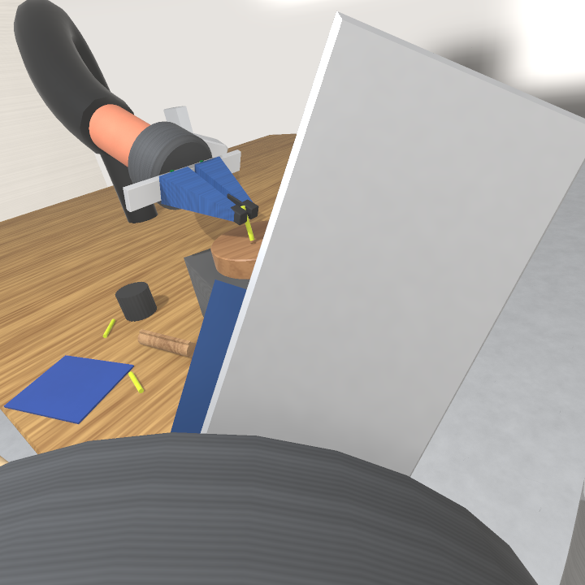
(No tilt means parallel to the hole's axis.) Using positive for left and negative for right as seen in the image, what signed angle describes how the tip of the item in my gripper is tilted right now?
-4°
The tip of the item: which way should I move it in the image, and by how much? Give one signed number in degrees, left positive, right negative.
4°
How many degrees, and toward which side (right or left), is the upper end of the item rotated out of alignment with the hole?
4° to the left
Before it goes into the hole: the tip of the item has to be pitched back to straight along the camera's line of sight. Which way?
Away from the lens
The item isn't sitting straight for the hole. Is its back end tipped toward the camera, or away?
Away
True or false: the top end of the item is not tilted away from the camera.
False
